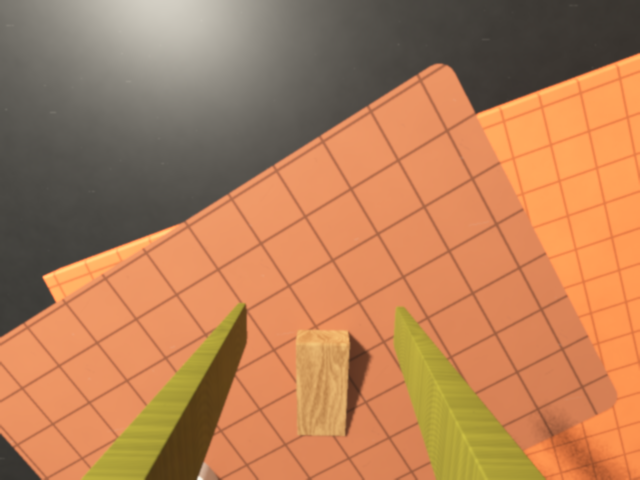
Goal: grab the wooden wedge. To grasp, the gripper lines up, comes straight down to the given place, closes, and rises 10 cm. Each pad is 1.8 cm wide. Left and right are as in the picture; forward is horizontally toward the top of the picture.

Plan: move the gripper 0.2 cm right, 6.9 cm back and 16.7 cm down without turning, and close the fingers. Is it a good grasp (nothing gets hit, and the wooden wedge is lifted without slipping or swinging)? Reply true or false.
false

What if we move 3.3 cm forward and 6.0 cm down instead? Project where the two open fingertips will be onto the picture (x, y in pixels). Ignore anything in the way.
(265, 218) and (378, 220)

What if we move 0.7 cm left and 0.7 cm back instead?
(230, 336) and (376, 339)

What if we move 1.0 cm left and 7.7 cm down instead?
(253, 268) and (355, 270)

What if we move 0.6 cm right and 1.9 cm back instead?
(262, 364) and (406, 367)
